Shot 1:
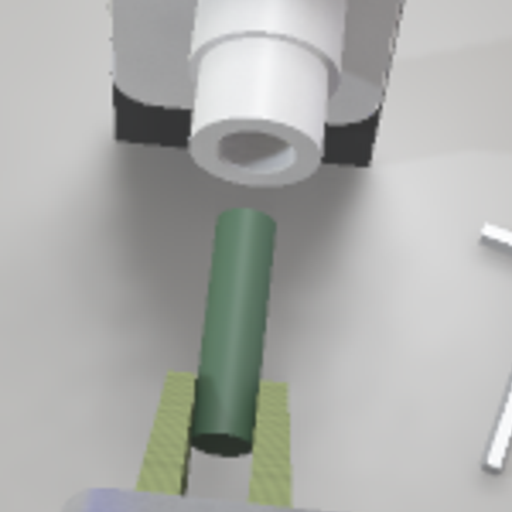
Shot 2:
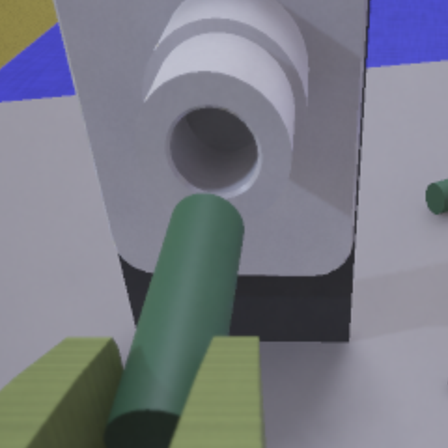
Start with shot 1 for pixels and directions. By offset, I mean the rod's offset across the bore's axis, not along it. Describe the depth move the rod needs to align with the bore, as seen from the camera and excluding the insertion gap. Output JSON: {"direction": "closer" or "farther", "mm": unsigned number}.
{"direction": "closer", "mm": 5.7}
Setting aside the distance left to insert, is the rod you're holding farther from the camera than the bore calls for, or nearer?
Farther
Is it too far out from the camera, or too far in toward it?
Too far out from the camera, 5.7 mm.
